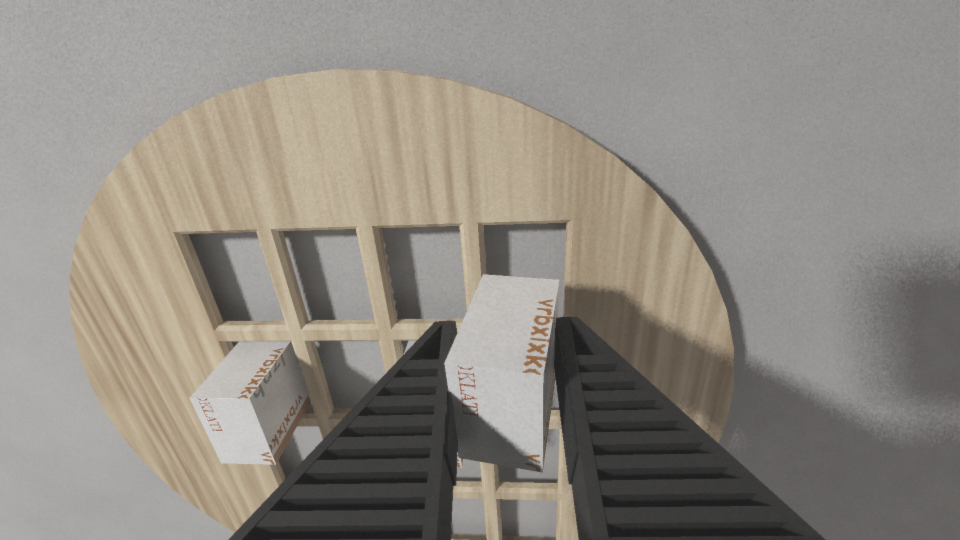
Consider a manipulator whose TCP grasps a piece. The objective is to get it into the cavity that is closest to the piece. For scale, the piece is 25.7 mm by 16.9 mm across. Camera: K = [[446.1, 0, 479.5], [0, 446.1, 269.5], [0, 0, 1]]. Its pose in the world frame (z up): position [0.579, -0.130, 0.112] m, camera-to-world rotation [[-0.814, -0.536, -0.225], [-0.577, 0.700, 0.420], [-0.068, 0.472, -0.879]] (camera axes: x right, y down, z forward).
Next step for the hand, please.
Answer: Tilt the piece's back end 10.1° right and 3.4° to the near side, pivoting on its leading end. Move the piece 2.5 mm to the near side. Then guide it straight in.
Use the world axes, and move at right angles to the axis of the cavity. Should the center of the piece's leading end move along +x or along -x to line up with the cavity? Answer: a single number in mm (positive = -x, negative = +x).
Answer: -0.6
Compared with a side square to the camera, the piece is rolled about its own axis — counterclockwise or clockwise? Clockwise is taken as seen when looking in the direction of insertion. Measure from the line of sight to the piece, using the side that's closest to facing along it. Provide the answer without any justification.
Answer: counterclockwise
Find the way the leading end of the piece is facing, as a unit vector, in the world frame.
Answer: [-0.10, -0.16, -0.98]
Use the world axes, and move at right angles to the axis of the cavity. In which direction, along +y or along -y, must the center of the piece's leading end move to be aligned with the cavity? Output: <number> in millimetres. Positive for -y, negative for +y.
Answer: 2.8
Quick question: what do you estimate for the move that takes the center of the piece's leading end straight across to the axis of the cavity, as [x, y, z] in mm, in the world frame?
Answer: [0.6, -2.8, 0.0]
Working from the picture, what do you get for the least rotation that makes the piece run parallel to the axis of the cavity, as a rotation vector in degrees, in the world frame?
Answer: [9, -6, 0]
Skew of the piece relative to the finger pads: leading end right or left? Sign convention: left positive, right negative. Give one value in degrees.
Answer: -12.3
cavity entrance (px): (525, 278)
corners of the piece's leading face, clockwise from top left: (483, 274), (559, 279), (556, 367), (489, 359)
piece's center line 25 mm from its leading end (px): (500, 405)
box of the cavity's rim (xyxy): [482, 224, 567, 325]
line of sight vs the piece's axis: 39.5°
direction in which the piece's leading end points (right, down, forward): [0.24, -0.52, 0.82]
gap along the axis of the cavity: 17.0 mm
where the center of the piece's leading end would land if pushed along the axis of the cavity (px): (520, 286)
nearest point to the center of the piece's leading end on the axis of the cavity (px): (527, 314)
